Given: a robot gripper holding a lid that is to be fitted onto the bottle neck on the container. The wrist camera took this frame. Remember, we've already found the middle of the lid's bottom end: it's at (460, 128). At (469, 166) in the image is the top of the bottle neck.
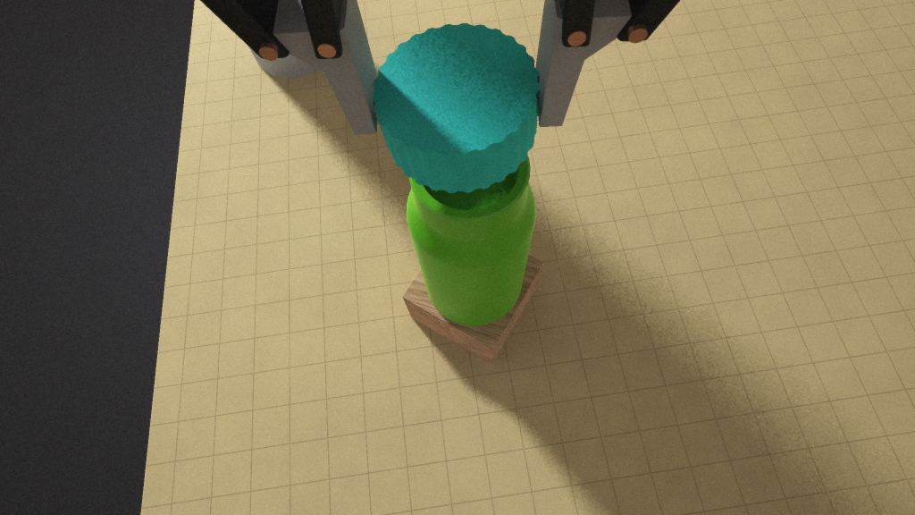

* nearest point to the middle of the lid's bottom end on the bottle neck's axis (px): (467, 137)
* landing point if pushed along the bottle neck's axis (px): (462, 157)
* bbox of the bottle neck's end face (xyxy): [410, 119, 527, 217]
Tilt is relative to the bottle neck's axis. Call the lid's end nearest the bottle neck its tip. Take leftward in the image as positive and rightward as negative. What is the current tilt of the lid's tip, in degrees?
-3°
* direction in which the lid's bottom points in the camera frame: [0.09, 0.40, 0.91]
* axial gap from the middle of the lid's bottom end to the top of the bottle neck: 17 mm
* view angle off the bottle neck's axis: 34°
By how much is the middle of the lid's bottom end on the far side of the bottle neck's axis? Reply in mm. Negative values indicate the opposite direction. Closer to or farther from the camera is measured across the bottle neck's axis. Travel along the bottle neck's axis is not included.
4
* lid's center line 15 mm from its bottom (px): (456, 99)
